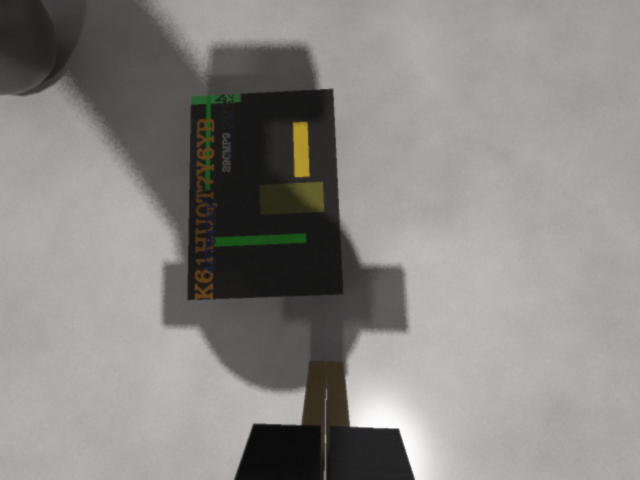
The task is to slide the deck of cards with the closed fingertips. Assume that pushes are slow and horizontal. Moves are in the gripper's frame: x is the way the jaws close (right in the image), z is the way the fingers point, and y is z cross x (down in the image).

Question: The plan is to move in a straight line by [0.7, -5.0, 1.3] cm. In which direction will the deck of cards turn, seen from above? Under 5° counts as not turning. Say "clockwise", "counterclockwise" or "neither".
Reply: counterclockwise

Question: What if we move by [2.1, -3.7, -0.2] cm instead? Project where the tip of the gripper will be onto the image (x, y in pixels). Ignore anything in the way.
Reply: [385, 291]

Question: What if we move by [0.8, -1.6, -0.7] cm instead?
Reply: [348, 354]

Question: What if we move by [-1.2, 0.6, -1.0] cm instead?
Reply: [291, 414]
